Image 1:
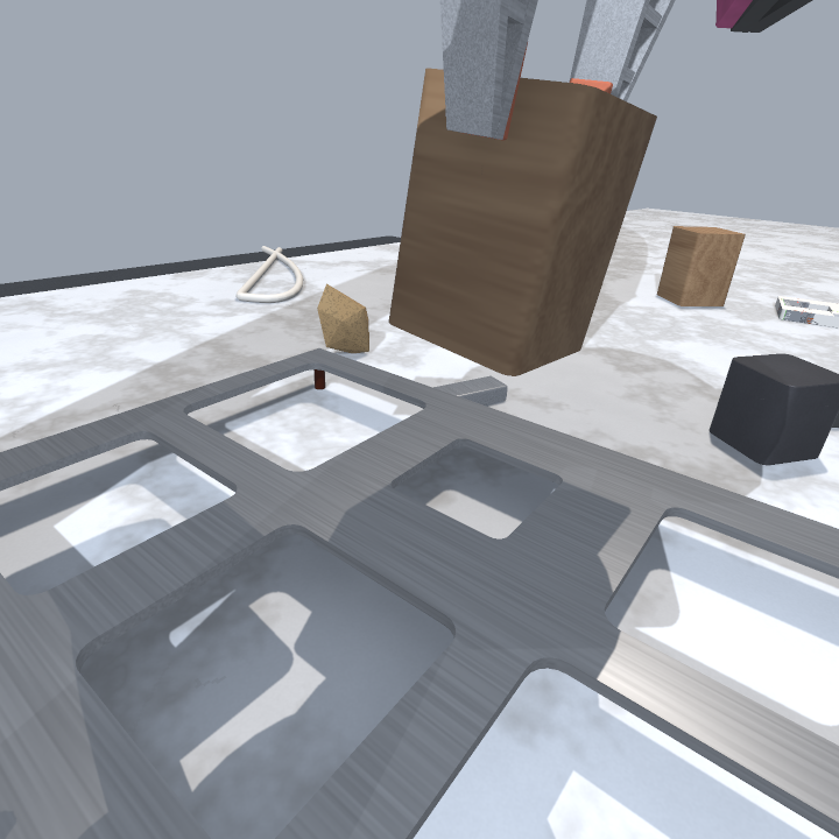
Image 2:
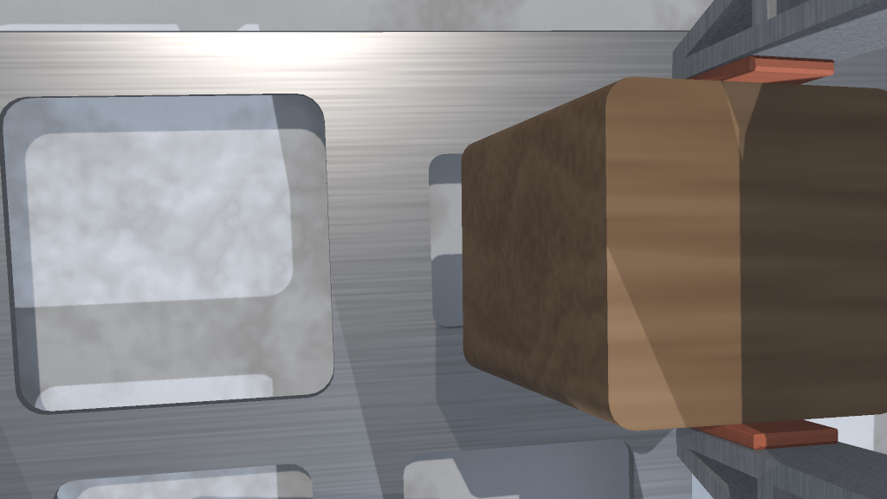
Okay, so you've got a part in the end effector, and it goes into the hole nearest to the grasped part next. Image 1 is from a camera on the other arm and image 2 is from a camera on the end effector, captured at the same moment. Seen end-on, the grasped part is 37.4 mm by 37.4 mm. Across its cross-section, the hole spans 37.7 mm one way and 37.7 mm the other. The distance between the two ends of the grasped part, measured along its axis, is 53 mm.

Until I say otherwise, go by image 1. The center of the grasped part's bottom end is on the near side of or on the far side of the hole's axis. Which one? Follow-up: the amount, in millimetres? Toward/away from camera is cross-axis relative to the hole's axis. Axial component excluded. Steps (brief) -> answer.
Image 1: leading end at (487, 335), hole at (478, 481)
Image 2: leading end at (568, 254), hole at (516, 239)
Let g be the gap along the axis, d the offset away from image 1's camera, and s the offset to the right in image 1
s ≈ -1.6 mm
In image 1 it looks 36.7 mm out along the axis: 0.83 g + 0.55 d = 36.7
In image 2 it looks 9.2 mm out along the axis: 0.25 g - 0.68 d + 0.69 s = 9.2
Solving: g = 43.6 mm, d = 0.9 mm
Answer: far side, 0.9 mm

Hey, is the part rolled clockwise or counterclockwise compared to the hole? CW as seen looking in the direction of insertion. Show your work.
Across its leading end, its midline runs from (430, 312) to (552, 362)
Matched to the hole, that would run from (428, 312) to (553, 361)
So it's rolled about 2° clockwise
Answer: clockwise

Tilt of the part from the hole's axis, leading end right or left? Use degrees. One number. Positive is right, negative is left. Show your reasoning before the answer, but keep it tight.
Leading end at (487, 335)
50 mm back along its center line: (540, 110)
If it were straight, that would be at (510, 106)
The difference has a component of 31.0 px right
At about 4.83 px/mm, that's 31.0 / 4.83 = 6.4 mm
Its tail end leans asin(6.4 / 50) = 7° that way, so its leading end points left
Answer: -7

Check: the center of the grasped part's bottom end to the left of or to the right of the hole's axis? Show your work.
Leading end at (487, 335), hole at (478, 481)
Gap along the axis ≈ 43.4 mm
Pushed straight in, it lands at (472, 479)
Its miss has a component of 5.6 px left
Scale that way ≈ 3.49 px/mm
Offset = 5.6 / 3.49 = 1.6 mm
Answer: left
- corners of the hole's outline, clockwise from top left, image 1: (385, 484), (460, 436), (566, 478), (501, 542)
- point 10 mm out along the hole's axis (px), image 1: (481, 451)
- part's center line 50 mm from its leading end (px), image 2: (746, 252)
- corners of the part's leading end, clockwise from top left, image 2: (461, 140), (666, 146), (669, 360), (463, 370)
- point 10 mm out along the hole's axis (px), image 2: (527, 242)
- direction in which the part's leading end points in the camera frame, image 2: [-0.26, 0.00, 0.97]
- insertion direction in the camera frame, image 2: [-0.16, -0.07, 0.98]
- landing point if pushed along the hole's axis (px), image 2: (507, 239)
